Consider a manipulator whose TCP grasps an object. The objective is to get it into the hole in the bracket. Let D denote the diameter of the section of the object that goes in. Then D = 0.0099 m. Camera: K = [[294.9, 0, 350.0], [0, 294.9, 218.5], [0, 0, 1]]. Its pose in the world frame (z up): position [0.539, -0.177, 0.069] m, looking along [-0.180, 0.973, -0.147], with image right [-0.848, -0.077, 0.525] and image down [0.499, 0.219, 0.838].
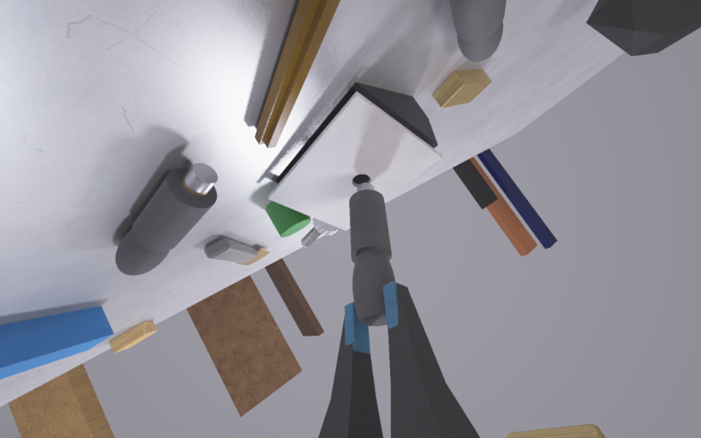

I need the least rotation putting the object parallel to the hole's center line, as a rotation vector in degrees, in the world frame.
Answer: [-2, -1, 0]

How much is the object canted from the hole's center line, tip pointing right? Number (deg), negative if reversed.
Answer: 1

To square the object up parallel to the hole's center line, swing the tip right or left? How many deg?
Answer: left, 1°
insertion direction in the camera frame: [-0.06, -0.80, 0.60]
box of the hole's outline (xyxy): [352, 174, 370, 187]
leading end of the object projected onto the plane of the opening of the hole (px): x=364, y=183

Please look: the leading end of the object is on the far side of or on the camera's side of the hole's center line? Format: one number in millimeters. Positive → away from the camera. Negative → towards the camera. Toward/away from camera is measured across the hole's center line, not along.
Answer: 2.0

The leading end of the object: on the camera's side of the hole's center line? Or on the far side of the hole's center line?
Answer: far side
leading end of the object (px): x=365, y=188
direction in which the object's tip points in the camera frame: [-0.03, -0.78, 0.62]
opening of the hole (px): x=361, y=181

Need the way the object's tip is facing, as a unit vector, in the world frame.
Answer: [-0.48, 0.44, -0.76]
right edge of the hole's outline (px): x=370, y=180

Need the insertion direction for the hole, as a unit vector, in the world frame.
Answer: [-0.46, 0.41, -0.79]

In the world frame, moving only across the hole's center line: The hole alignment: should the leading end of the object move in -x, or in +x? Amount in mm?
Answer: +x, 1.5 mm
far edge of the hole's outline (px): x=362, y=187

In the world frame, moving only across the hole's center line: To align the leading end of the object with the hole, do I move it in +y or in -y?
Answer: -y

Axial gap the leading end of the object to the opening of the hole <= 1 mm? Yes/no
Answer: no
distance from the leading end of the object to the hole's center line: 2.7 mm
